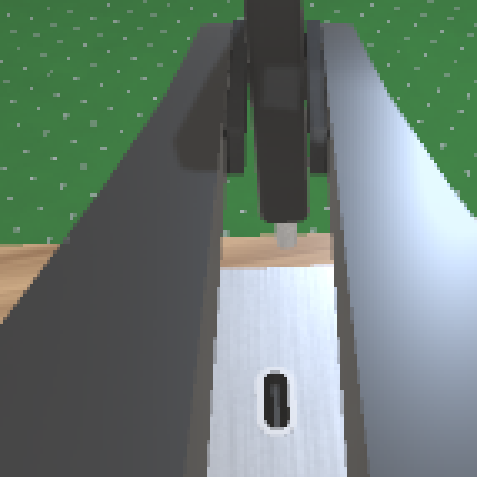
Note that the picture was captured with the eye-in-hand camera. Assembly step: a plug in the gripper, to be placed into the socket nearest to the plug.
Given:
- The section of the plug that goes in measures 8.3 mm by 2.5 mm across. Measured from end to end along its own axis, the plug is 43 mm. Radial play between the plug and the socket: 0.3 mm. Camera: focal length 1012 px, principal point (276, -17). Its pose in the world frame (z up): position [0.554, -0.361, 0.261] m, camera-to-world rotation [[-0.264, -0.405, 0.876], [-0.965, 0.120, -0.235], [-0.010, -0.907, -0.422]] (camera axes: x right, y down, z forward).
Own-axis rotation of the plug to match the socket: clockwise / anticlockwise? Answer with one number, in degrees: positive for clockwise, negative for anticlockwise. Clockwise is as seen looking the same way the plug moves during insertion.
-3
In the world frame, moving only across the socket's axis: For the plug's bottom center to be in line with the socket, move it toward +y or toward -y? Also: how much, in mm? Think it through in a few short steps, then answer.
Move to the right ≈ -1.5 mm, along [-0.26, -0.97, 0.00]
Move away from the viewer ≈ -8.2 mm, along [0.97, -0.26, 0.00]
y: -1.5 × -0.97 + -8.2 × -0.26 = 3.6 mm
Final answer: 3.6 mm +y
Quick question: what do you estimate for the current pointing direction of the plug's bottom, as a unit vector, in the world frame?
[0.17, -0.08, -0.98]
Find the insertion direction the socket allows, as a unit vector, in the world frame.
[0.00, 0.00, -1.00]
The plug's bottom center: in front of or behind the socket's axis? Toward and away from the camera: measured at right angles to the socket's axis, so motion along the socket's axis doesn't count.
Behind
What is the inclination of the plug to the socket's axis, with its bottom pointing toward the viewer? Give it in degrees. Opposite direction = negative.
-11
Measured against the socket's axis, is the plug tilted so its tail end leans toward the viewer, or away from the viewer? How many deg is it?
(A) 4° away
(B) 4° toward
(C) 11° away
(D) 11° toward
D
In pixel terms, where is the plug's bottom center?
(286, 223)
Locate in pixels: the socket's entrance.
(276, 399)
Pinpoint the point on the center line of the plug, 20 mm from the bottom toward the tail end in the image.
(279, 101)
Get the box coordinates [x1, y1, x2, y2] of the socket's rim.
[262, 372, 290, 429]
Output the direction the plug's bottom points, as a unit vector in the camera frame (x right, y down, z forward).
[0.04, 0.81, 0.58]
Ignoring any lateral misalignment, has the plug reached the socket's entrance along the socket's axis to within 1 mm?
No
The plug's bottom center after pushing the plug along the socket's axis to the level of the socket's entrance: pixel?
(287, 350)
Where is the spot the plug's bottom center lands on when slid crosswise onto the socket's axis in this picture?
(274, 268)
